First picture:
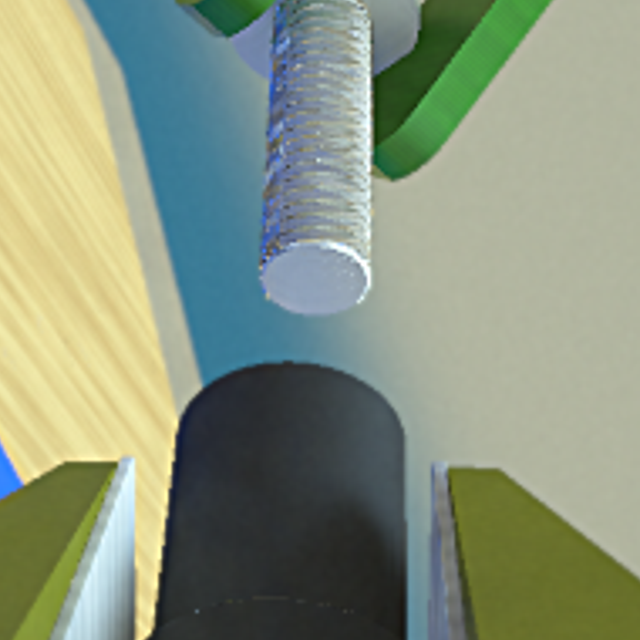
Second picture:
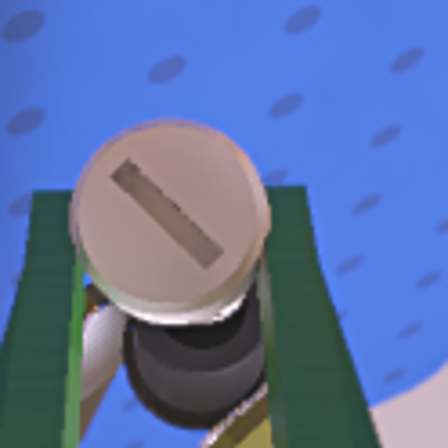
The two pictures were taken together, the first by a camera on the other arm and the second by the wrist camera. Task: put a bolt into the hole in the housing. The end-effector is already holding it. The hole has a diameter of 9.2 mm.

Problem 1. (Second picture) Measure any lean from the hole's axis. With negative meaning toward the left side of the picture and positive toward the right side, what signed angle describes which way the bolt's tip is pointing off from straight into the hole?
+6°
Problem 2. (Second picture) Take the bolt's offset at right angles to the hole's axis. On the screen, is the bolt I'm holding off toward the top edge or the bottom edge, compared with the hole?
bottom
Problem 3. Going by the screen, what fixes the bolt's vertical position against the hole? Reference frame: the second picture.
Bring it higher
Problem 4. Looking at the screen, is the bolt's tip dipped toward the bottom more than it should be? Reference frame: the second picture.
No
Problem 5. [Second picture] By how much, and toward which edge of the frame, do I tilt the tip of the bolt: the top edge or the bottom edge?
5° toward the bottom edge
